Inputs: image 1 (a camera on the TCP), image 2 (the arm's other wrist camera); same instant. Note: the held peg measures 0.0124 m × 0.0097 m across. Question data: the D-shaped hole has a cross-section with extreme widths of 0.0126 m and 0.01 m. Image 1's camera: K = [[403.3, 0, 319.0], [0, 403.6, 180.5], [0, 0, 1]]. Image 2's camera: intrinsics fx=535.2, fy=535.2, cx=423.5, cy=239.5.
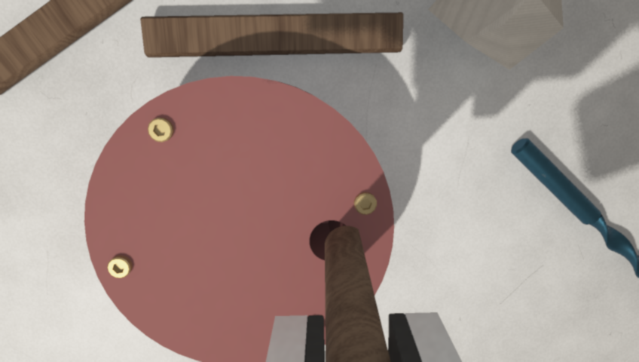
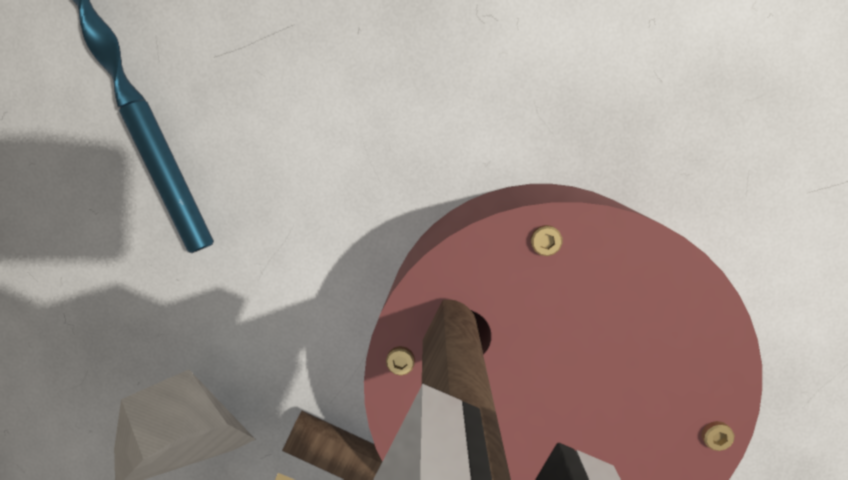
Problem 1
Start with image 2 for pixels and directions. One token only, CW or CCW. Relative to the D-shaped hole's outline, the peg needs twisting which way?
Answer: CW
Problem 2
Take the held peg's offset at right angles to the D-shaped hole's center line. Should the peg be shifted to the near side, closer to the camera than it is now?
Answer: No
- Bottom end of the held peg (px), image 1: x=346, y=246
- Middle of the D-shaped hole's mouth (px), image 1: x=331, y=240
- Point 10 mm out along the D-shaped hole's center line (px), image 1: x=334, y=255
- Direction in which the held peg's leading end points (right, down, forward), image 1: [0.01, -0.23, 0.97]
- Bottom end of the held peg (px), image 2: x=447, y=326
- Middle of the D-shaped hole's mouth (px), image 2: x=462, y=336
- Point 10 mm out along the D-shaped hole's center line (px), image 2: x=462, y=355
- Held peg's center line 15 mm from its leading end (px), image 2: x=450, y=357
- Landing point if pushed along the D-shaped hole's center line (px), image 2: x=447, y=323
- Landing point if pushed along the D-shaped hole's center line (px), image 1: x=345, y=244
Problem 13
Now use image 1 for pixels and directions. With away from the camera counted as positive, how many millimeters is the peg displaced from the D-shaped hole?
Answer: 2.0 mm
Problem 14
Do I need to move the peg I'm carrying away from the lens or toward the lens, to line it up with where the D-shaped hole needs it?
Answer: I need to move it toward the lens.
